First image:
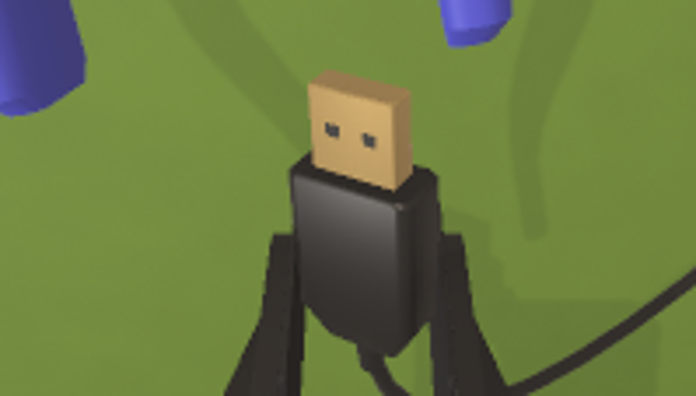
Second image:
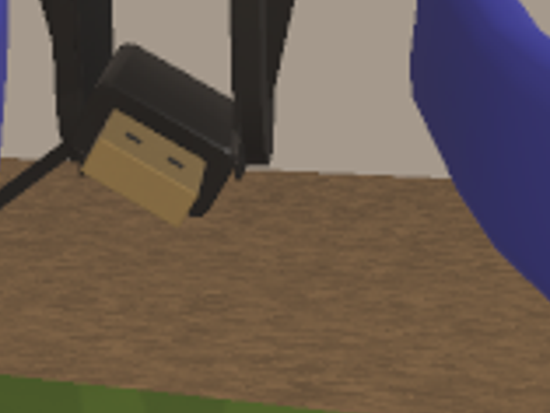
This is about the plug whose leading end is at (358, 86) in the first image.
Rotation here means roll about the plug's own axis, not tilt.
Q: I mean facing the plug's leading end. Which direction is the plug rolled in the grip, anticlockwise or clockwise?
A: clockwise
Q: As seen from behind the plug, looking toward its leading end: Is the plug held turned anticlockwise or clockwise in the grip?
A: anticlockwise
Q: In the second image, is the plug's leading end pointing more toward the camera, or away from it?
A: toward
